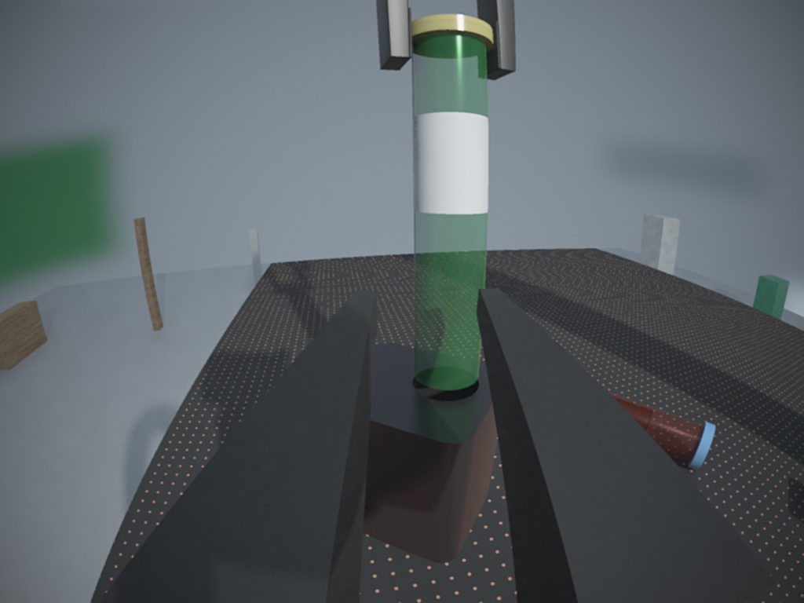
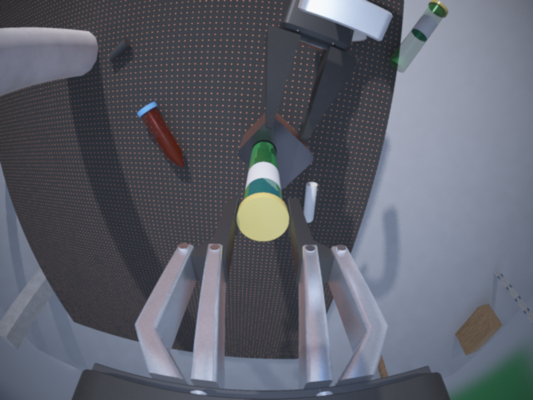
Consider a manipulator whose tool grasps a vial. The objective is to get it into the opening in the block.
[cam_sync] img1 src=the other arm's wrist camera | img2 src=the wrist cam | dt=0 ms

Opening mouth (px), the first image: (445, 382)
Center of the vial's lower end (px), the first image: (446, 375)
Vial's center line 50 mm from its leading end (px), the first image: (450, 255)
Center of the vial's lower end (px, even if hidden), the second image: (263, 153)
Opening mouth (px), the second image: (264, 152)
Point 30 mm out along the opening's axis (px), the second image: (264, 160)
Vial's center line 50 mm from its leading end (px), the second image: (263, 169)
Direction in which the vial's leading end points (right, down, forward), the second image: [-0.01, -0.47, 0.88]
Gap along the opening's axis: 3.4 mm
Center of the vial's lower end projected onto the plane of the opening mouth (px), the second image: (263, 152)
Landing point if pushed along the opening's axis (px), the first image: (446, 382)
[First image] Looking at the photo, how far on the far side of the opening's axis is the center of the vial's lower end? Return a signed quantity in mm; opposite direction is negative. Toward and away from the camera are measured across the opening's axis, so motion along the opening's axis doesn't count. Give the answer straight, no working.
0.5
